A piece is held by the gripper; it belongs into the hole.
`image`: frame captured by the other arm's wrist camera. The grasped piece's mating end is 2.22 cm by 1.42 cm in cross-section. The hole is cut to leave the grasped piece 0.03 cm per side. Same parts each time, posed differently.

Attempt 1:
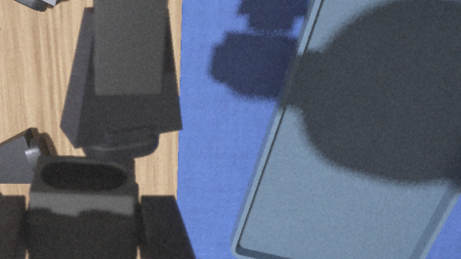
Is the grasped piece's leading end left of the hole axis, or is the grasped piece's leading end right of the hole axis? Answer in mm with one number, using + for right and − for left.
9.5
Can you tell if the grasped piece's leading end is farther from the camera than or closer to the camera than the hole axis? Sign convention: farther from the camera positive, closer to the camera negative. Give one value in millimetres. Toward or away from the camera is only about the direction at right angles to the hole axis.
13.0
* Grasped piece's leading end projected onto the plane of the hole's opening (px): [119, 149]
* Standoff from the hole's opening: 0.4 mm

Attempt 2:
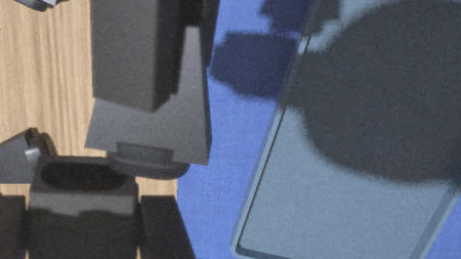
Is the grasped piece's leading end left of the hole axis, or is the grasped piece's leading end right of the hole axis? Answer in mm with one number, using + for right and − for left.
16.4
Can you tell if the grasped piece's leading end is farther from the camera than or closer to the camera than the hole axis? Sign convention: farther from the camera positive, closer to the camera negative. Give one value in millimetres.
4.6
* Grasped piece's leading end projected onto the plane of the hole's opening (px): [147, 167]
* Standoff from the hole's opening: 1.0 mm

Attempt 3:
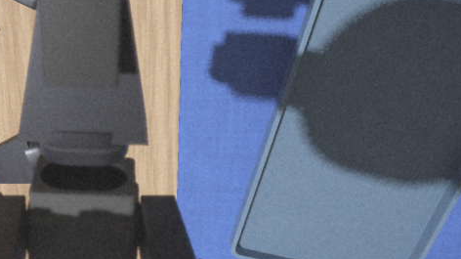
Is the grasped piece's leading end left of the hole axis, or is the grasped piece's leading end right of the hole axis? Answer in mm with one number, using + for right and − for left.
0.0
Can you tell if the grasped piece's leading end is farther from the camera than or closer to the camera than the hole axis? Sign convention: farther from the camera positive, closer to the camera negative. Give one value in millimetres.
0.0
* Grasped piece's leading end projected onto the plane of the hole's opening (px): [84, 174]
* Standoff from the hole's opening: 7.0 mm

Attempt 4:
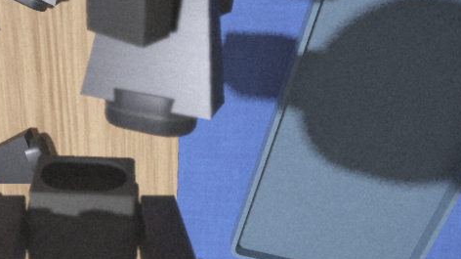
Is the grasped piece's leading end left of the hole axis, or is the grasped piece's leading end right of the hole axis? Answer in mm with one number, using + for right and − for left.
15.7
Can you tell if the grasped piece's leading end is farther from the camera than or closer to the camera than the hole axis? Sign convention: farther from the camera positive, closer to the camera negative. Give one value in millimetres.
-1.4
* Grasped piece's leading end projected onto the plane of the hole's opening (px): [144, 179]
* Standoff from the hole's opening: 16.3 mm

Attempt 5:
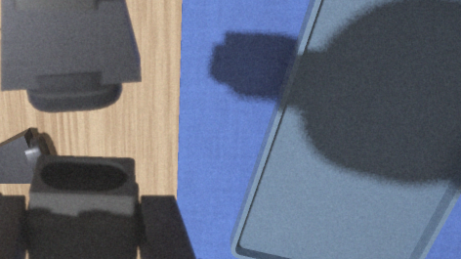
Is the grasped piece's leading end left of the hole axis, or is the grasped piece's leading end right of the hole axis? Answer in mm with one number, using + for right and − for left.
-2.0
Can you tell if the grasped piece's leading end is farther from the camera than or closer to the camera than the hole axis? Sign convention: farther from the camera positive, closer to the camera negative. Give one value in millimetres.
-0.8
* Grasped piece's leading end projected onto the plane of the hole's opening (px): [76, 176]
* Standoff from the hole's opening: 22.3 mm

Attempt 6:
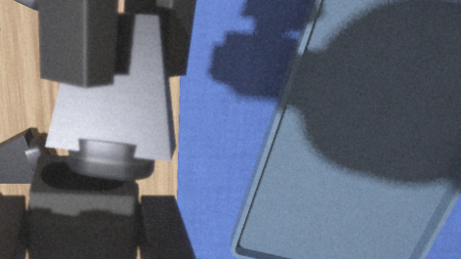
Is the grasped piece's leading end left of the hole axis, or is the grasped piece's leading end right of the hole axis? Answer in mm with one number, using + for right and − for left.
6.8
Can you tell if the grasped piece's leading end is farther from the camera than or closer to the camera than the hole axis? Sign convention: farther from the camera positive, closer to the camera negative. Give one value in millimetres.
-0.6
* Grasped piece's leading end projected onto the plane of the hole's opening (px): [110, 176]
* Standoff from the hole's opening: 2.0 mm

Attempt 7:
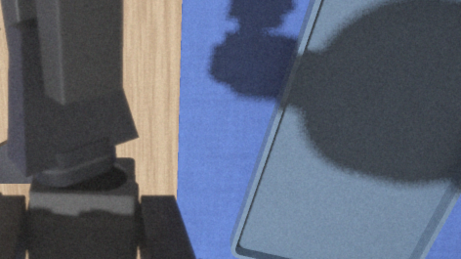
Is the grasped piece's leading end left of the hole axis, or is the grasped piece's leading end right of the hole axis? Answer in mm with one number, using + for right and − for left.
-2.0
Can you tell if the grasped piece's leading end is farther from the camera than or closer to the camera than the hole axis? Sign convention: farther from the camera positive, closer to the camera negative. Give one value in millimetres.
0.2
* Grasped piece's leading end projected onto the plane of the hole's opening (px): [76, 173]
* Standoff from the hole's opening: 1.7 mm
